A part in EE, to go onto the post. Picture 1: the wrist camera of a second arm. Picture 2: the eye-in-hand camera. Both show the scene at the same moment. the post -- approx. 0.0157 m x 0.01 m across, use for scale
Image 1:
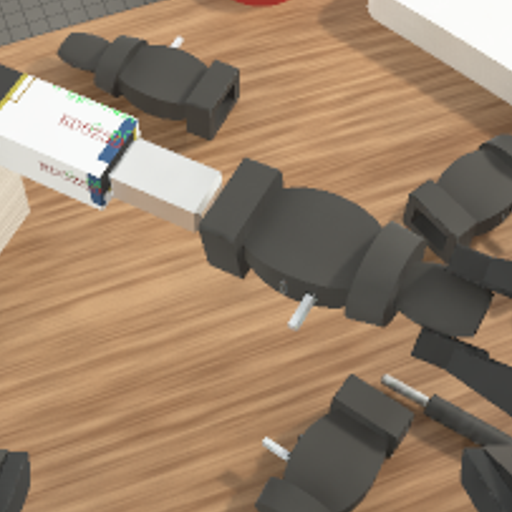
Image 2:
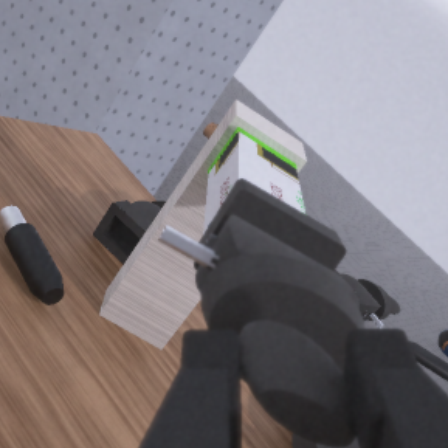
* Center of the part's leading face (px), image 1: (226, 211)
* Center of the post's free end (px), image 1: (212, 204)
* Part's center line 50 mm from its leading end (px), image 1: (400, 281)
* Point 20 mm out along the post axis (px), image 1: (276, 232)
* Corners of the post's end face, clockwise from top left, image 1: (222, 180), (222, 194), (201, 228), (201, 214)
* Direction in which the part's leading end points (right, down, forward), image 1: [-0.84, -0.35, 0.41]
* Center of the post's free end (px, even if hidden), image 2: (258, 288)
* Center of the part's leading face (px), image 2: (265, 243)
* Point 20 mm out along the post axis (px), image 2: (261, 334)
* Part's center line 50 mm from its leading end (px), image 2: (288, 341)
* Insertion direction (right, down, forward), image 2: [0.09, -0.50, 0.86]
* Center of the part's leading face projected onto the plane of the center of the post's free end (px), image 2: (264, 226)
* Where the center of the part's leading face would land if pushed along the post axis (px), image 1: (197, 198)
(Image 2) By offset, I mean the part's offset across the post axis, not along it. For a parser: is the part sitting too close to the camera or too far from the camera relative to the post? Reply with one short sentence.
It is too close to the camera.
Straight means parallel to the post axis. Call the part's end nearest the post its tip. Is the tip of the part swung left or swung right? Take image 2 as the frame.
It's swung left.
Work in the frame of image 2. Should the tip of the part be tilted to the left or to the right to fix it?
The tip should be tilted to the right.
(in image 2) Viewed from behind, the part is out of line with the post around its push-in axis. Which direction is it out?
Counterclockwise
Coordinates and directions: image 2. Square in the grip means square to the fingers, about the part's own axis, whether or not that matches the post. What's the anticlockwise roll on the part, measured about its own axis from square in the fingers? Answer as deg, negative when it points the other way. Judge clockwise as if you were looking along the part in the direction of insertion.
-31.4
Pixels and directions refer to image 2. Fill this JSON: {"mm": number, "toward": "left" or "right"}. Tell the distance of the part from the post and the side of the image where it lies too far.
{"mm": 2, "toward": "right"}
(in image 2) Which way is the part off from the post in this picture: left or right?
right
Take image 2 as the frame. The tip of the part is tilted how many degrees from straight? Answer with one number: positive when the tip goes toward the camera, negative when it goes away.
-8.5°
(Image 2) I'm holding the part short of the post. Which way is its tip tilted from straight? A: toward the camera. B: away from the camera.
B
